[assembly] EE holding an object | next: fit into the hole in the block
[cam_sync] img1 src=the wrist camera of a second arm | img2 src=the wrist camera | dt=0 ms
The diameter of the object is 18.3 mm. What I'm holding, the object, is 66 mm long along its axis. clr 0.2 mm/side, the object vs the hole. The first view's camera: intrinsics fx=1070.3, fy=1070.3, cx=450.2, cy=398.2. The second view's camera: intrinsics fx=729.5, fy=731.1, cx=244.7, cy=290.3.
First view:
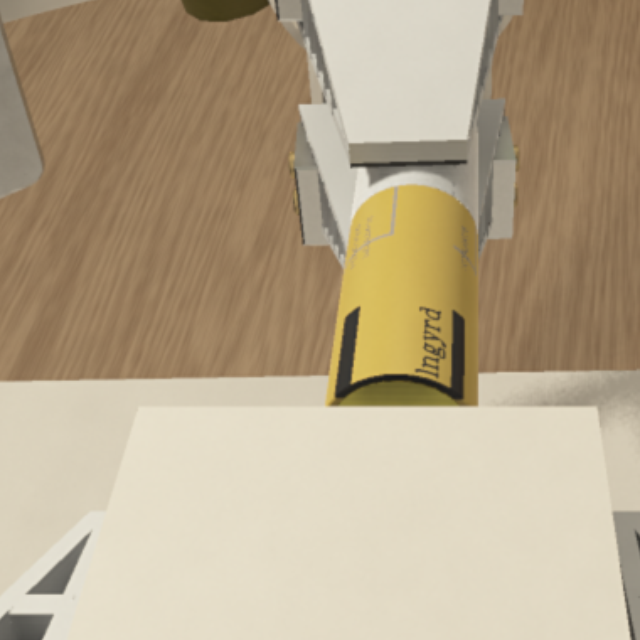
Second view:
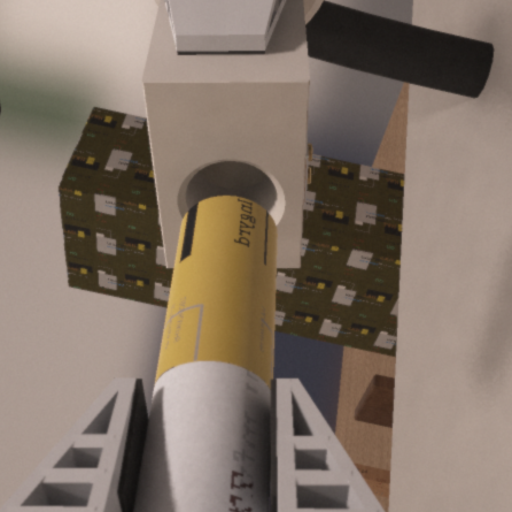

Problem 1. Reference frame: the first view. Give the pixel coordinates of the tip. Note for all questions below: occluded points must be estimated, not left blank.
(400, 432)
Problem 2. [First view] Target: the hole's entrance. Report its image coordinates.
(416, 503)
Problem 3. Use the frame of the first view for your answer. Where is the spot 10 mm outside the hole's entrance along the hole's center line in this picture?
(418, 438)
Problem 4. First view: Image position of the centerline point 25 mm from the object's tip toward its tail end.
(409, 295)
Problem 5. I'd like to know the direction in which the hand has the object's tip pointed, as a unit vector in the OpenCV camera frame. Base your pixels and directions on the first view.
[-0.02, 0.71, -0.71]
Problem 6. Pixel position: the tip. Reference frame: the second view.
(229, 232)
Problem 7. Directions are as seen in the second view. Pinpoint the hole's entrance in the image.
(231, 203)
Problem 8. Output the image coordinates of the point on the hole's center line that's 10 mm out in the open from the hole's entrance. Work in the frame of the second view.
(229, 236)
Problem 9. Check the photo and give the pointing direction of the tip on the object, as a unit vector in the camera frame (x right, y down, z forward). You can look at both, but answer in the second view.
[0.05, -0.73, 0.68]
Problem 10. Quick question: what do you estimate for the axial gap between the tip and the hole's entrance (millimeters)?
11.1
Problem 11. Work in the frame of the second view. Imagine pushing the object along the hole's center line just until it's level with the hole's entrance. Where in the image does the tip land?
(231, 195)
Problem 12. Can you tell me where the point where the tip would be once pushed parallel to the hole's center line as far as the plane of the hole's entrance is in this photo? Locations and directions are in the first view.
(396, 503)
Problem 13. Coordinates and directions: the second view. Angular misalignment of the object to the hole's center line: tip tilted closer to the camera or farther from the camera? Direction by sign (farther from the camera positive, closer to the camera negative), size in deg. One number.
-1.1
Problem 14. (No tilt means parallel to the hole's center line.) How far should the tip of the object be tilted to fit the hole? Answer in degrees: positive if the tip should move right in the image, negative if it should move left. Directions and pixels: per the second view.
-1.8°
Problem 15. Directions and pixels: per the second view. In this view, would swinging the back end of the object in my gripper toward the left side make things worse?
Yes
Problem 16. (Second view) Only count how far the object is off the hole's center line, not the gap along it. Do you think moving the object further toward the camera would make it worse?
Yes
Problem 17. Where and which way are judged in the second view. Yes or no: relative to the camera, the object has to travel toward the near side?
No
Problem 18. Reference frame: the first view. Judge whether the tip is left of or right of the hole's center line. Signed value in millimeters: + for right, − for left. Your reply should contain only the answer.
-2.1
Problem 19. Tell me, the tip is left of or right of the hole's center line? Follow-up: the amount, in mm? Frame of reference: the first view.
2.1 mm left
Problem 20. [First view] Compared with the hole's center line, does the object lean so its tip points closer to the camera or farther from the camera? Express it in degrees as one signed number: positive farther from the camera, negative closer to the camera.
+1.9
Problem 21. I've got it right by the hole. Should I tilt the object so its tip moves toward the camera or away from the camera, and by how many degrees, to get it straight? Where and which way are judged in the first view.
Tip toward the camera, 1.9°
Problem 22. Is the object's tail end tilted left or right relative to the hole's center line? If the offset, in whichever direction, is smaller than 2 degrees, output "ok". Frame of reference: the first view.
ok
